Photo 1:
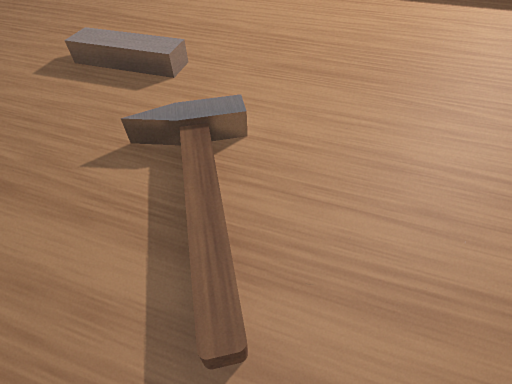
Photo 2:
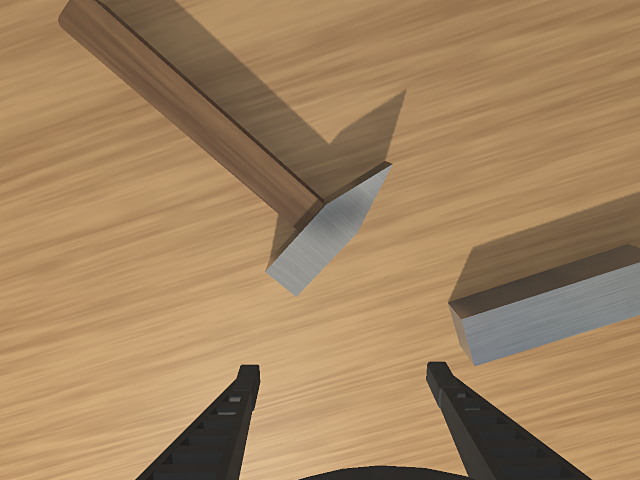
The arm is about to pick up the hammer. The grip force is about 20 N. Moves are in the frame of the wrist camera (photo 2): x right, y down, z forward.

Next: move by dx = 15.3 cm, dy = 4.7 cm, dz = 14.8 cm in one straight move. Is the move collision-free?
Yes

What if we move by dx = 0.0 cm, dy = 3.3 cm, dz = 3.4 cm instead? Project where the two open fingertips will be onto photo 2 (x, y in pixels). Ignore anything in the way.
[271, 418] and [405, 416]

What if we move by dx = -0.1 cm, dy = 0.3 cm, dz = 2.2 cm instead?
[266, 363] and [410, 361]

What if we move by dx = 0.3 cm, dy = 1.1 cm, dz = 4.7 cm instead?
[280, 362] and [406, 360]

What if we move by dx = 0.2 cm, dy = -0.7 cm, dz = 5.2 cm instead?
[280, 324] and [402, 322]

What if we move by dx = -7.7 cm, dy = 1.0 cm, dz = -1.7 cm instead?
[20, 420] and [210, 416]

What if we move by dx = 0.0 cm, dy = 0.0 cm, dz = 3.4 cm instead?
[271, 347] and [405, 345]

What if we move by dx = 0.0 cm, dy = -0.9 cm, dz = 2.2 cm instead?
[268, 334] and [412, 332]

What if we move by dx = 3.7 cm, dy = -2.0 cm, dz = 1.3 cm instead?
[354, 315] and [506, 313]
